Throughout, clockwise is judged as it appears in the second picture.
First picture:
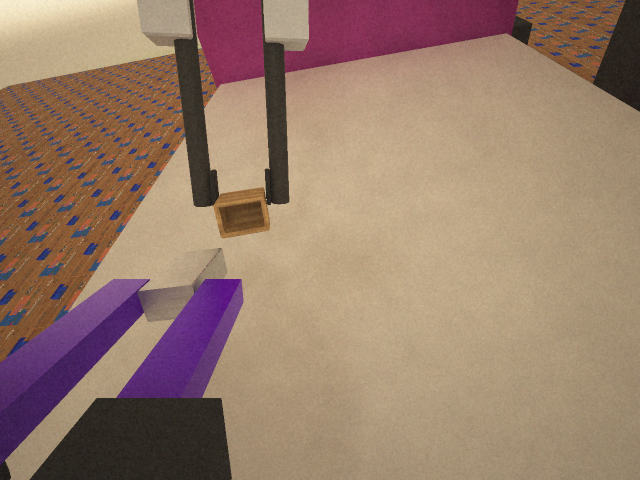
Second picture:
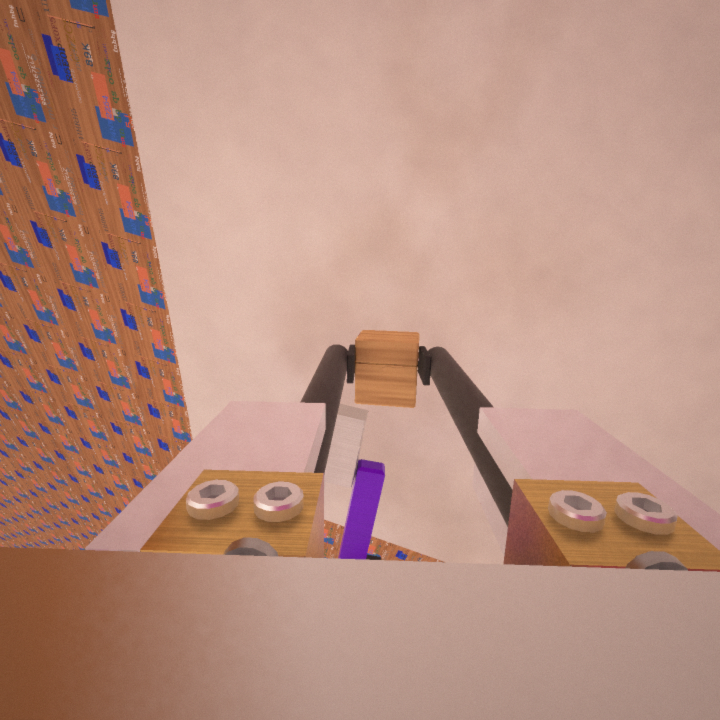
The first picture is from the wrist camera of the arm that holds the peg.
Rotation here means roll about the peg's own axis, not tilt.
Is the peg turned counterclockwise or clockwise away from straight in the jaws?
clockwise
